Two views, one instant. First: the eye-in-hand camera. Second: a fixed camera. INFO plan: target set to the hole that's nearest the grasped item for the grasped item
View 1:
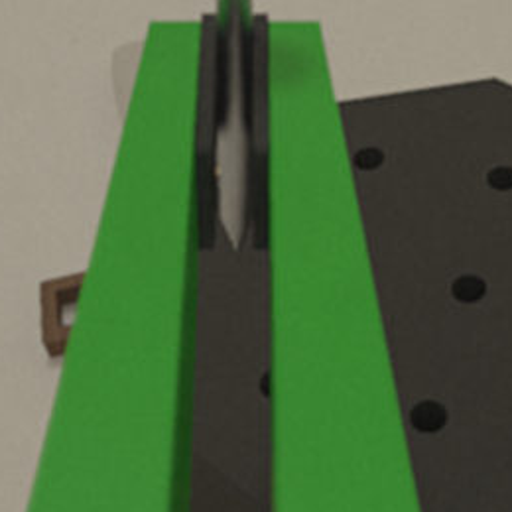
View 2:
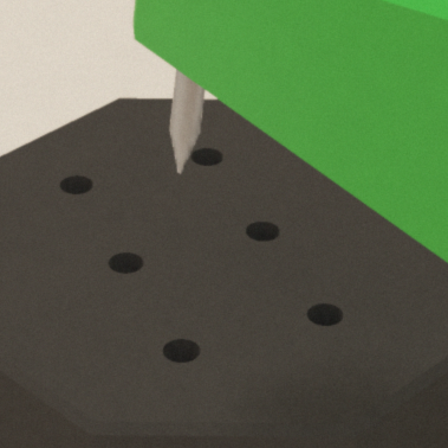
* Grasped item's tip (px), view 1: (237,248)
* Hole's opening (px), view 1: (276,383)
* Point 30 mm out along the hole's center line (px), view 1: (223,204)
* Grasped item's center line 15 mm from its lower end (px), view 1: (236,135)
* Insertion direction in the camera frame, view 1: [0.18, 0.69, 0.70]
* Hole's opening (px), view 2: (181,350)
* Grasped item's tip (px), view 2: (179,172)
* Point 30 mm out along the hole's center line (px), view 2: (184,114)
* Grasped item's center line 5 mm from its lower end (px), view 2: (185,127)
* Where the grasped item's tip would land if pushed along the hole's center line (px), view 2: (178,348)
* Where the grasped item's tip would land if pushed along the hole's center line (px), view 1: (276,379)
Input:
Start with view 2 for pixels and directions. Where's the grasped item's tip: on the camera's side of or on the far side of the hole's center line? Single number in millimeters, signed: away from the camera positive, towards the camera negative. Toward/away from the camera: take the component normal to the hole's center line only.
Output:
0
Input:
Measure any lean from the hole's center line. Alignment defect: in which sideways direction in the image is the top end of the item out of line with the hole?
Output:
Right
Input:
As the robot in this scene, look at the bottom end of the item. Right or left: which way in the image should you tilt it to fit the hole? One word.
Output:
right
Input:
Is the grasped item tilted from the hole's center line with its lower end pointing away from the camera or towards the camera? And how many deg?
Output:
9° towards
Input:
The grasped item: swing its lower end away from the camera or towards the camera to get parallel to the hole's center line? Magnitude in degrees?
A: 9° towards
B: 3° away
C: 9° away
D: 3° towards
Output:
C
